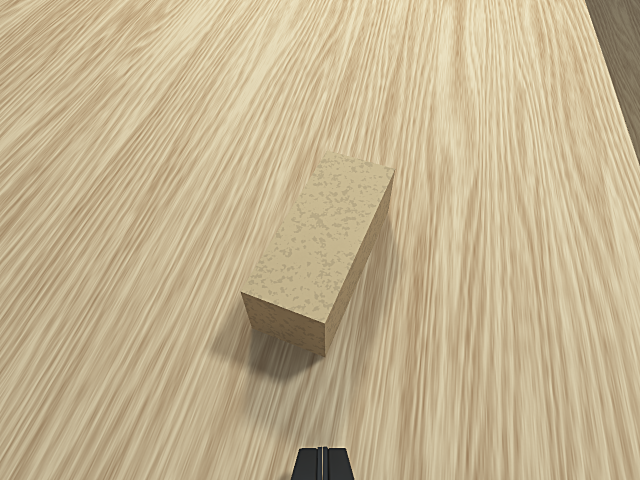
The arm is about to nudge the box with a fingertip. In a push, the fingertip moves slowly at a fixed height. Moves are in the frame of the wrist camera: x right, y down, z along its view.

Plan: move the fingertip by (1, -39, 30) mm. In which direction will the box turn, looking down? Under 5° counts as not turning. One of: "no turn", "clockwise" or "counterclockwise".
no turn

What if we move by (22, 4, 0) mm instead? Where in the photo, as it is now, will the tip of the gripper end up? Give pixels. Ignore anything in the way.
(386, 469)

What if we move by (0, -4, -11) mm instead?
(322, 463)

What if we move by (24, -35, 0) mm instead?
(393, 354)
